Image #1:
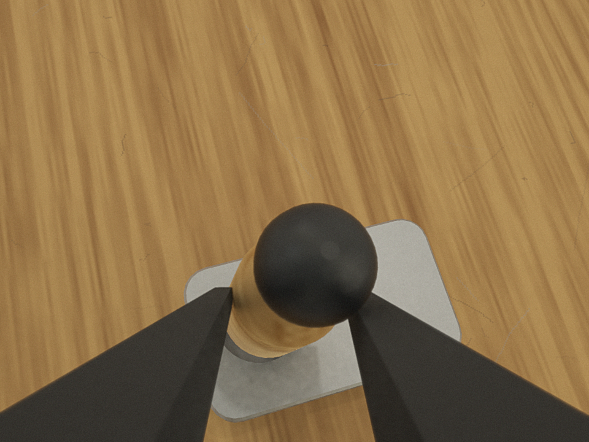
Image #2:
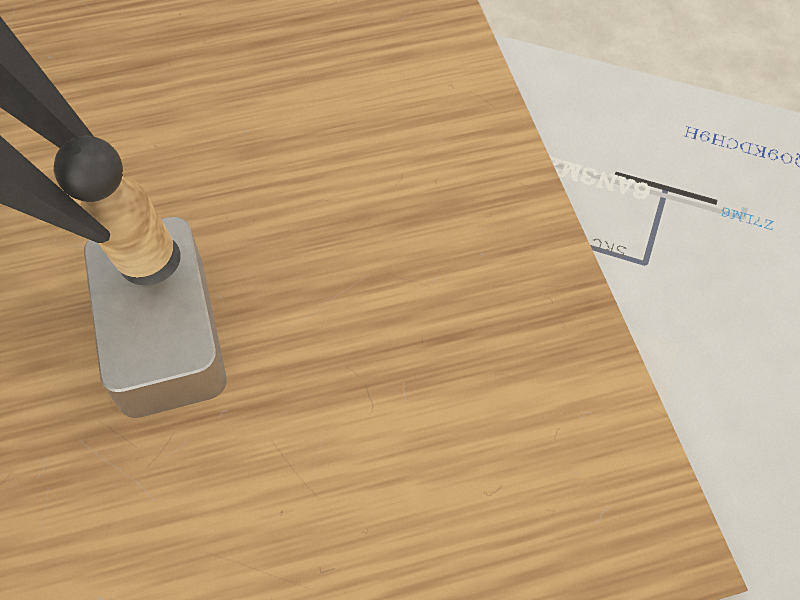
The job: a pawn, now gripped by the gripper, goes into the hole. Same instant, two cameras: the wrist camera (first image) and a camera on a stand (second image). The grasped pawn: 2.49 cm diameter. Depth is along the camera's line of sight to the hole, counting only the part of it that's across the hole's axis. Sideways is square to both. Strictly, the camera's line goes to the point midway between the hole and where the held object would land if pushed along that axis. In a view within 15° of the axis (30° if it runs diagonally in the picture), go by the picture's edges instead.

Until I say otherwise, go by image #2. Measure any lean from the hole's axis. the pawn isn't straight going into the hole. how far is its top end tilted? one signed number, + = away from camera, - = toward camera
-4°
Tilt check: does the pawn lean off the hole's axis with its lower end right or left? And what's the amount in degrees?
right, 5 degrees
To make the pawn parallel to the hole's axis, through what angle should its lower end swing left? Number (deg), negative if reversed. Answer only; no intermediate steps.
5
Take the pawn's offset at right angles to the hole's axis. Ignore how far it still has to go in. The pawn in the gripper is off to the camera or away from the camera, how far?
To the camera, 1.8 mm.
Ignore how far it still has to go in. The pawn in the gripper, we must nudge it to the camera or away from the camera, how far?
Away from the camera, 1.8 mm.
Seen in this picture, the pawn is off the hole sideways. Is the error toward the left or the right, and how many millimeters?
Toward the left, 1.0 mm
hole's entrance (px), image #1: (259, 317)
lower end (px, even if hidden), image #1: (268, 311)
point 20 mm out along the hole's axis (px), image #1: (261, 303)
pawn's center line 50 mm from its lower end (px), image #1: (305, 274)
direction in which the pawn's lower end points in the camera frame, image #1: [-0.18, 0.28, 0.94]
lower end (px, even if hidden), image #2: (142, 250)
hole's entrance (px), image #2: (149, 259)
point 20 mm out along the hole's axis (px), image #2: (136, 231)
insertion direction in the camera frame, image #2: [0.00, 0.51, 0.86]
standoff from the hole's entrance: 9.8 mm
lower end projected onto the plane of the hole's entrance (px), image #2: (148, 263)
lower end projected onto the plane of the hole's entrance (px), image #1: (266, 317)
